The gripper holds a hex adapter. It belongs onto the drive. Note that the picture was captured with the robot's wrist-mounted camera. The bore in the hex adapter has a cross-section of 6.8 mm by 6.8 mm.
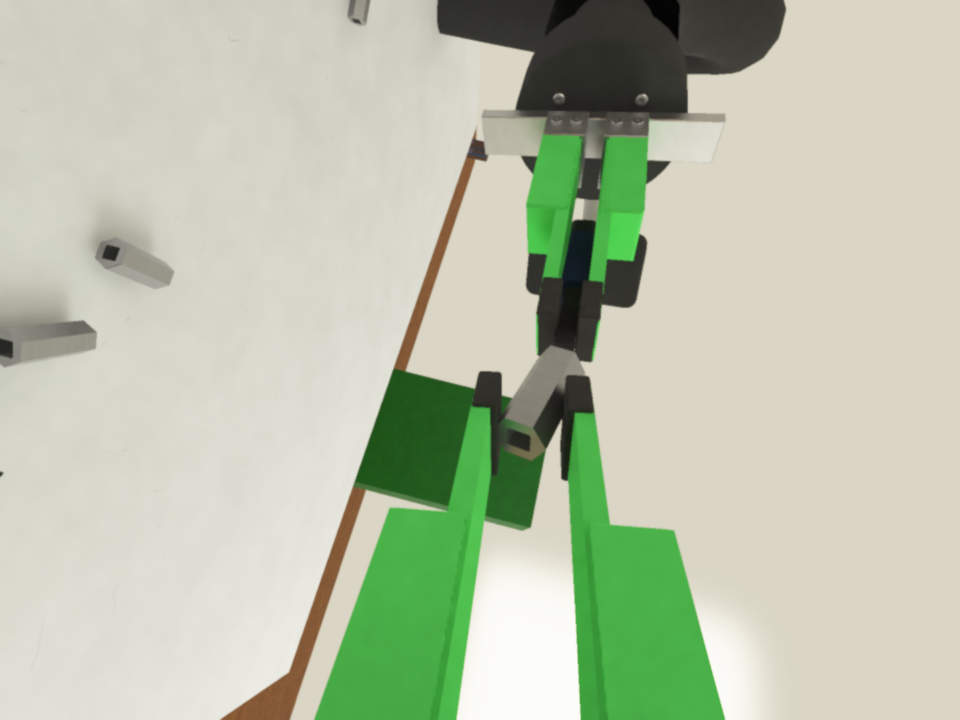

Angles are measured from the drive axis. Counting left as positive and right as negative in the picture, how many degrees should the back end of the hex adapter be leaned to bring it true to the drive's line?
-14°

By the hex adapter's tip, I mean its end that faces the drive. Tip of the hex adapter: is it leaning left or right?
Right.

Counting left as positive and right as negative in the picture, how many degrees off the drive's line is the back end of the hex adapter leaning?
14°
